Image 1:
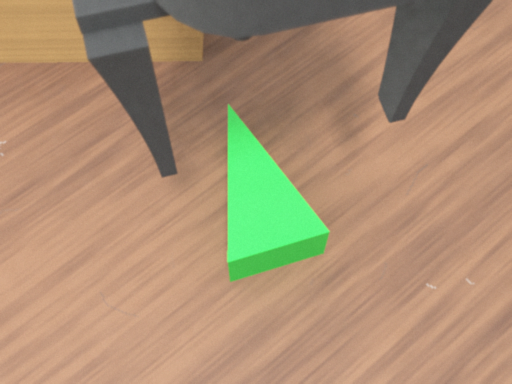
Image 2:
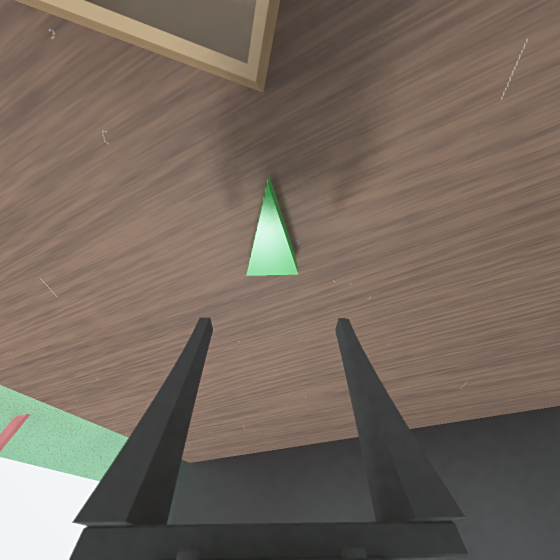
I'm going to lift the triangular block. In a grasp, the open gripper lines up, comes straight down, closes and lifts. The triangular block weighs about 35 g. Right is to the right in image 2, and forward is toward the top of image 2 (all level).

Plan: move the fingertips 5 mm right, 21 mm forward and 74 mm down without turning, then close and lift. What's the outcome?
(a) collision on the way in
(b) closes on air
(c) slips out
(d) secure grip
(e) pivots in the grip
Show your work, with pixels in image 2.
Open fingertips: (235, 230) and (326, 231)
Their height above the table: 16 mm
Way in: clear.
The fingers overlap it by 10 mm from their tips.
Width at the pads: 24 mm
Once gripped, the pads press on it about 15° from head-on.
Weight: about 35 g
Center of mass: (271, 242), 11 mm horizontally from the middle of where it's gripped
The pads can hold that.
Answer: d

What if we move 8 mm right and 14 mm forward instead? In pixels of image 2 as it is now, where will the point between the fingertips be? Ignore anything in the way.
(288, 305)

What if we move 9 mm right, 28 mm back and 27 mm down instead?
(288, 320)
